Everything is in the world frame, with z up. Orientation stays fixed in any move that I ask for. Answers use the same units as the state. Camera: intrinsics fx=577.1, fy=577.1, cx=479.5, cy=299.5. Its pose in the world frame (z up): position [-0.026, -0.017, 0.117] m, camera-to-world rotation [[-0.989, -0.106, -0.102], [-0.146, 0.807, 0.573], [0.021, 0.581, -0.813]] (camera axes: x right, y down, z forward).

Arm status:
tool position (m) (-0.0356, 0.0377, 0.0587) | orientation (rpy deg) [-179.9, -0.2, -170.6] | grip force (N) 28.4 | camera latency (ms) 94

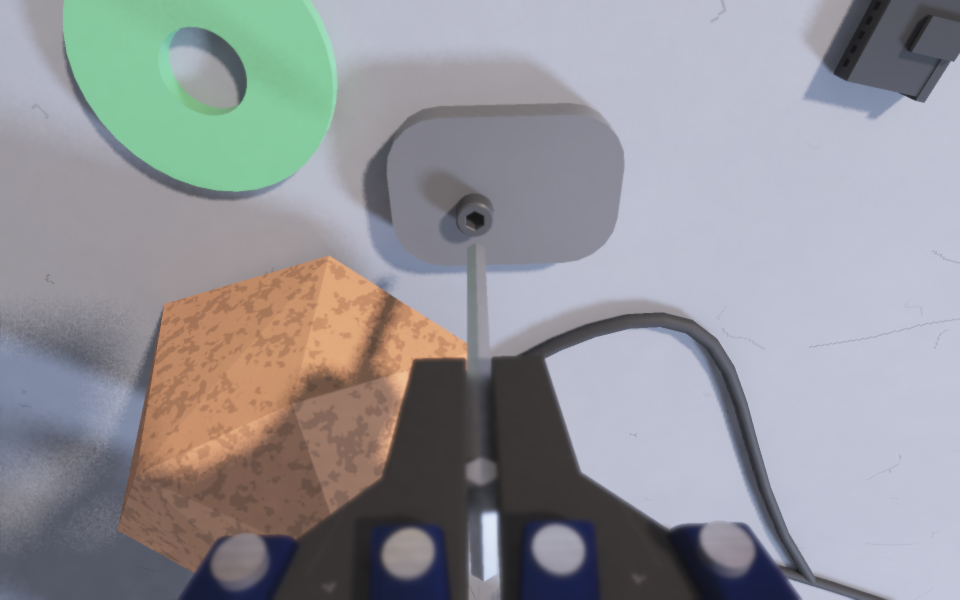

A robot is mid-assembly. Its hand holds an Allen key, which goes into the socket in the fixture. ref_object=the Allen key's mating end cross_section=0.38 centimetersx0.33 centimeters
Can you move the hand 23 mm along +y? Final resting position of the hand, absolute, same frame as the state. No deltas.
(-0.0356, 0.0607, 0.0587)
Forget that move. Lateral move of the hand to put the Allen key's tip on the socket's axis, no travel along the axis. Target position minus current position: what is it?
(0.0000, 0.0000, 0.0000)
